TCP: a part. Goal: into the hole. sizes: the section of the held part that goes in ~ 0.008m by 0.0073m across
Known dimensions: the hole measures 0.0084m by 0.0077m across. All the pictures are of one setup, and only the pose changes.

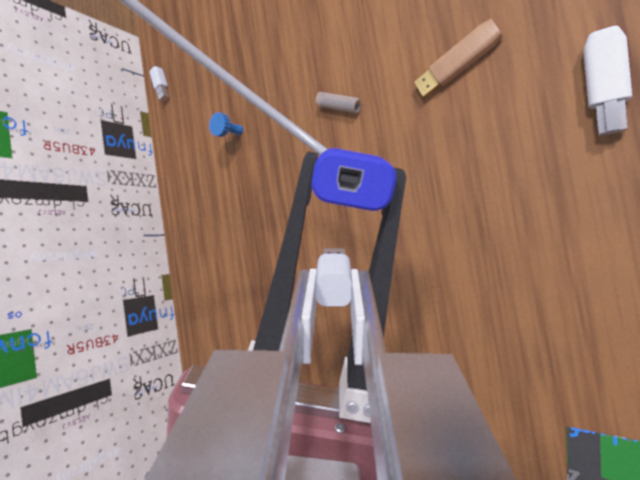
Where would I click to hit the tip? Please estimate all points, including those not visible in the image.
(334, 257)

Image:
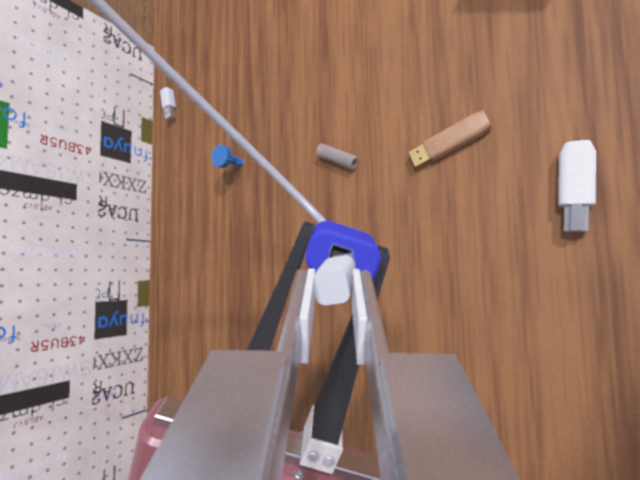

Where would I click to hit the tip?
(345, 263)

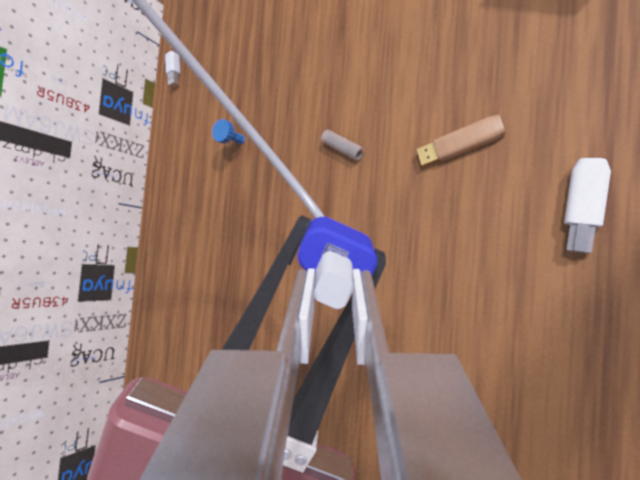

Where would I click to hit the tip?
(333, 257)

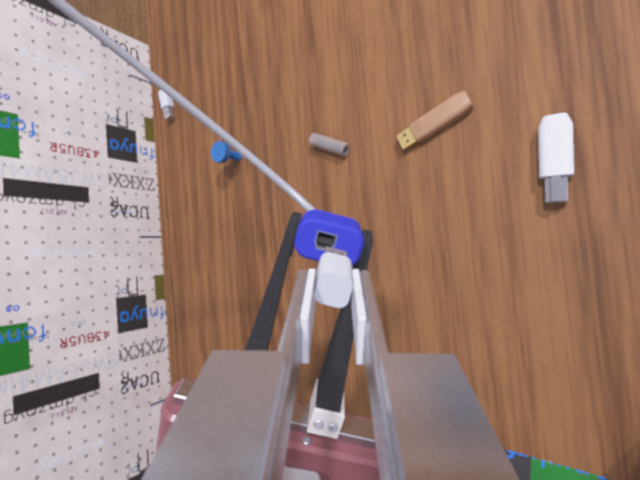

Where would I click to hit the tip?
(334, 257)

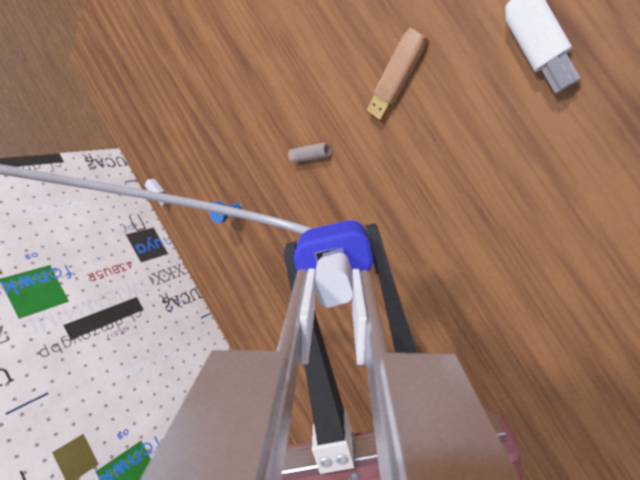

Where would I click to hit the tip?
(335, 259)
